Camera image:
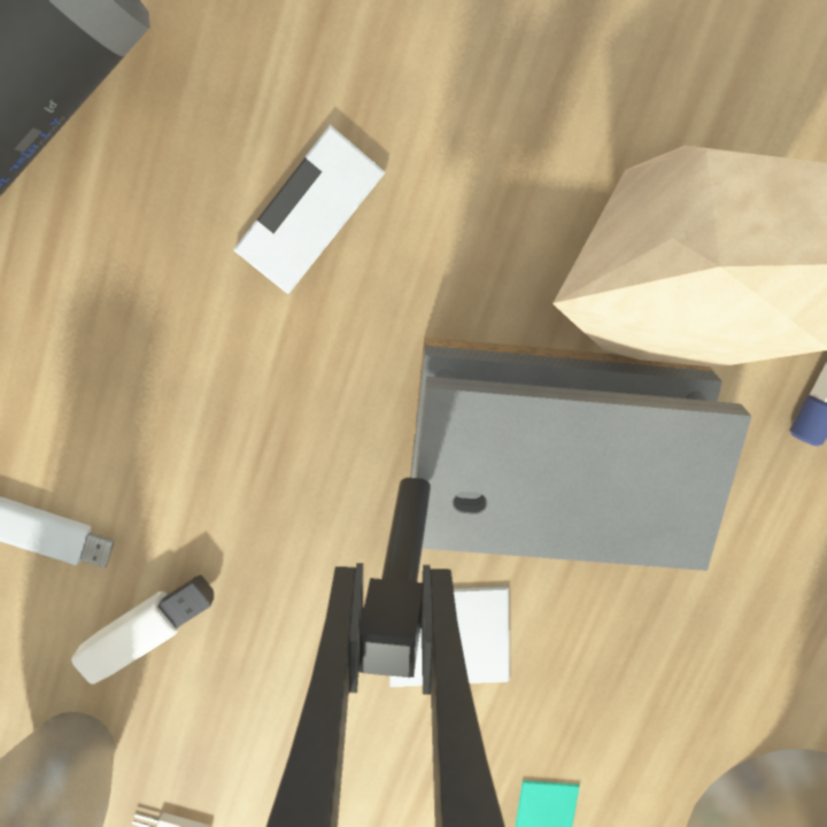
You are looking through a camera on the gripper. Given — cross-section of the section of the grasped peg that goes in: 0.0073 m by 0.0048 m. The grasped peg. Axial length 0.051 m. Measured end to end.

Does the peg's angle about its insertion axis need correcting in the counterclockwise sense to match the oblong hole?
No.
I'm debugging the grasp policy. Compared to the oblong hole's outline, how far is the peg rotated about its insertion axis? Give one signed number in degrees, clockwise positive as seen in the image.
-4°
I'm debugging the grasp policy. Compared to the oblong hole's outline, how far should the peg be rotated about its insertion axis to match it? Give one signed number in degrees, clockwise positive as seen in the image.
4°
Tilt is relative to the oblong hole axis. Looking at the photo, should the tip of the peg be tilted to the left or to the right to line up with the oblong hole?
To the left.
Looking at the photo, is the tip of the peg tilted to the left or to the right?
To the right.
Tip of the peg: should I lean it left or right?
Left.
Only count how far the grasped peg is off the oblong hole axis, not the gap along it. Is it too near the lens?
Yes
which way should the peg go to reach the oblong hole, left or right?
right
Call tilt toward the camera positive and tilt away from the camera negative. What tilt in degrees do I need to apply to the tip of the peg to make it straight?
-8°
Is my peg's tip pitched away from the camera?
No.
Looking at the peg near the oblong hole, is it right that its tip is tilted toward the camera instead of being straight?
Yes
